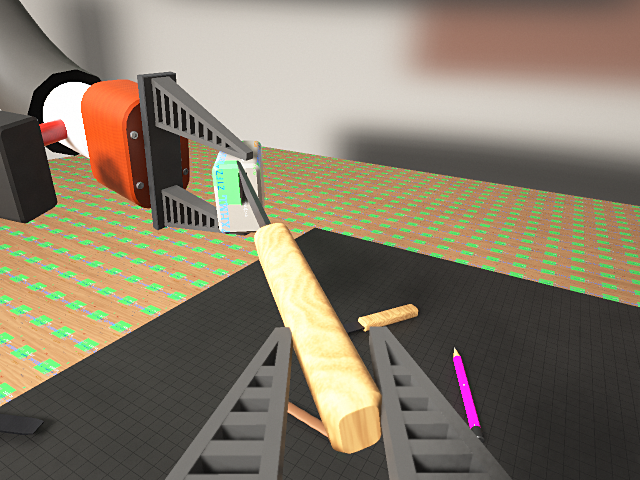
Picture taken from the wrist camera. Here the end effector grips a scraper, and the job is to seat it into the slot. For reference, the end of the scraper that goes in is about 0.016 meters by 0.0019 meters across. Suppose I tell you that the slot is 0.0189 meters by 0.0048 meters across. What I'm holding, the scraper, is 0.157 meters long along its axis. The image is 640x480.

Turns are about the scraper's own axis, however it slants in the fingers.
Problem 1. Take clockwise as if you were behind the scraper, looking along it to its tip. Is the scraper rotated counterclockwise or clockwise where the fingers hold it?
counterclockwise
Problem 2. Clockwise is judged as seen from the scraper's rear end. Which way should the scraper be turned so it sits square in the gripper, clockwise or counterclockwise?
clockwise
